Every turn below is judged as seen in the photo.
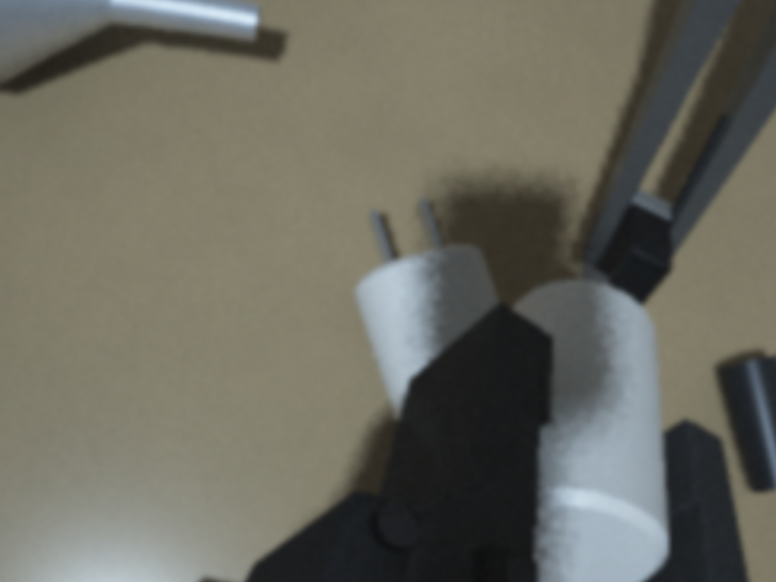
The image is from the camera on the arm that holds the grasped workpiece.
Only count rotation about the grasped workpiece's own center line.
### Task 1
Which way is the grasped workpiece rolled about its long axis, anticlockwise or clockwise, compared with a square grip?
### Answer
anticlockwise
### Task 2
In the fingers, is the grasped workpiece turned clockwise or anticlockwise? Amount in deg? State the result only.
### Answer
anticlockwise, 6°
